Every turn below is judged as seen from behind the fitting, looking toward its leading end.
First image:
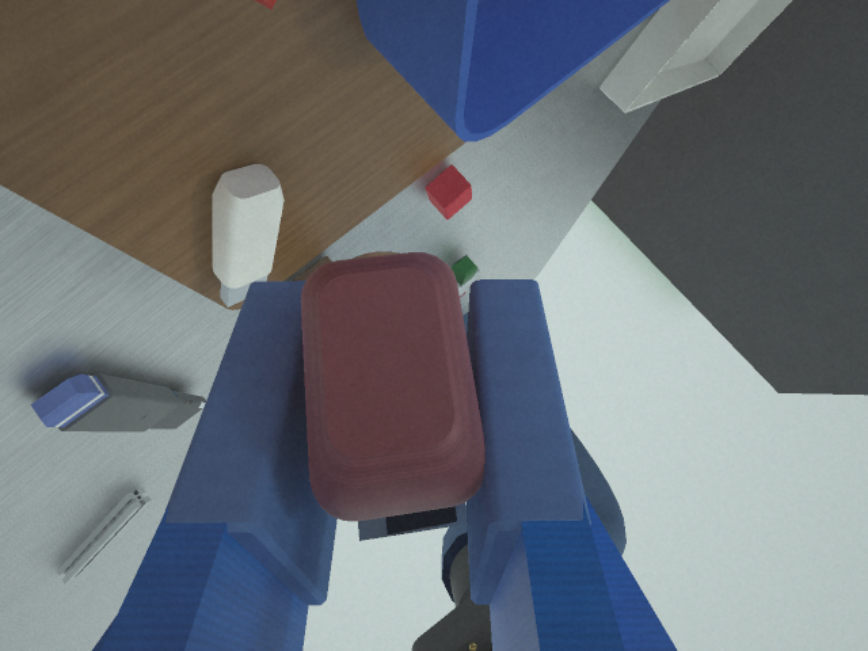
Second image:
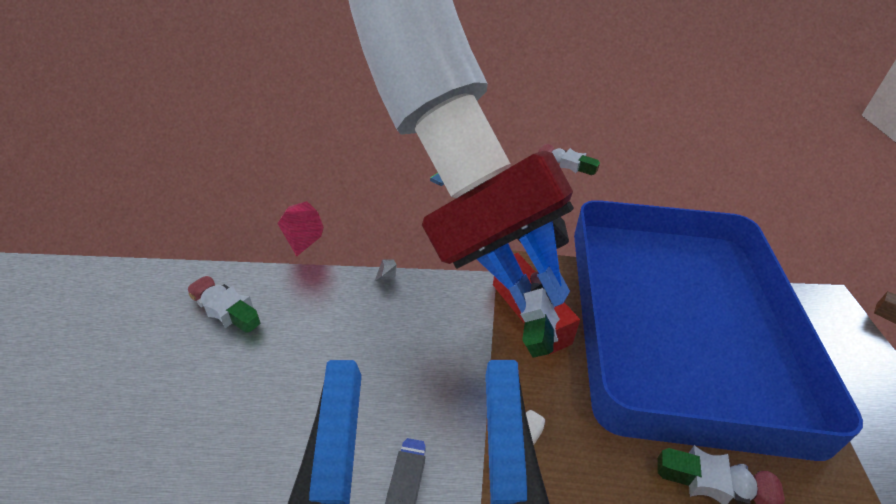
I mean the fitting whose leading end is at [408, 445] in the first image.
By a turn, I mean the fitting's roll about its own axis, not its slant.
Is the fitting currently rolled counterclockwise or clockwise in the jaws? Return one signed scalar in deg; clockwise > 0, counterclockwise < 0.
-8
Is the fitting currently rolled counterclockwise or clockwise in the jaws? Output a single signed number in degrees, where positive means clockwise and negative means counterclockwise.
-8
